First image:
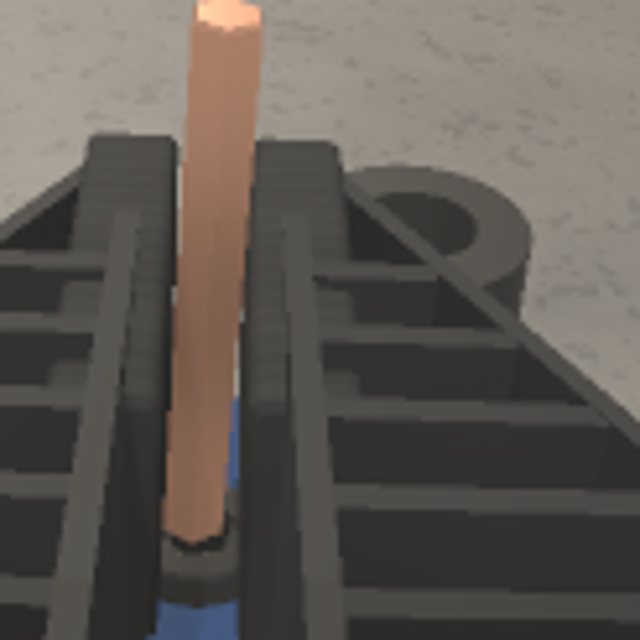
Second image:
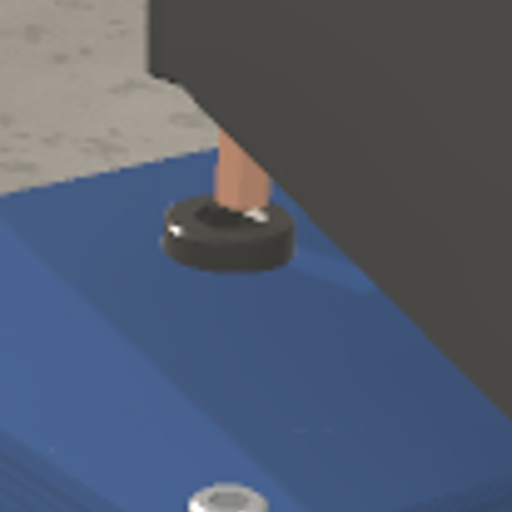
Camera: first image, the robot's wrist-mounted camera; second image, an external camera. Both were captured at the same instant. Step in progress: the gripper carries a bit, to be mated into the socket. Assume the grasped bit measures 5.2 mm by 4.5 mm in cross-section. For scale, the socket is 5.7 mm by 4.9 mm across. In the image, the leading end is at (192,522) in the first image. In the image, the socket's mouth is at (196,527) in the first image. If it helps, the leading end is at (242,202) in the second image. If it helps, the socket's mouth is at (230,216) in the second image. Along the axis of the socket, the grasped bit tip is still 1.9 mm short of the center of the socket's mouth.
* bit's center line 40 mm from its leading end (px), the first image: (225,57)
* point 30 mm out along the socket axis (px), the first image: (207,202)
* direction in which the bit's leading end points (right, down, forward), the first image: [-0.06, 0.80, 0.60]
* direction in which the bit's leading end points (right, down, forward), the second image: [-0.10, 0.89, 0.45]
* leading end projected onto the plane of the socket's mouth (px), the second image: (241,222)
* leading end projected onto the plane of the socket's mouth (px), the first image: (192,540)
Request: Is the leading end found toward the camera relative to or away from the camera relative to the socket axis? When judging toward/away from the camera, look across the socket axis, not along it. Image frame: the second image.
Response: toward
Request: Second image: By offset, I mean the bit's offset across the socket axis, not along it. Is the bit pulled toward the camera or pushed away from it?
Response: pulled
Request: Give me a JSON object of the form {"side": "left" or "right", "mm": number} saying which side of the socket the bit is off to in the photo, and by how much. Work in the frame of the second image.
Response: {"side": "right", "mm": 1.0}
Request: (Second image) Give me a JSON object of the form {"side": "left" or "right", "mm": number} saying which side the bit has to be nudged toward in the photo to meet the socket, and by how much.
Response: {"side": "left", "mm": 1.0}
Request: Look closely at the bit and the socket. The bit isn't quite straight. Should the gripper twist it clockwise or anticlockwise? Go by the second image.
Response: clockwise
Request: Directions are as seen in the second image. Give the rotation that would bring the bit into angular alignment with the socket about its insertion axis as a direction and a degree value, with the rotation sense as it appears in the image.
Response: clockwise 13 deg
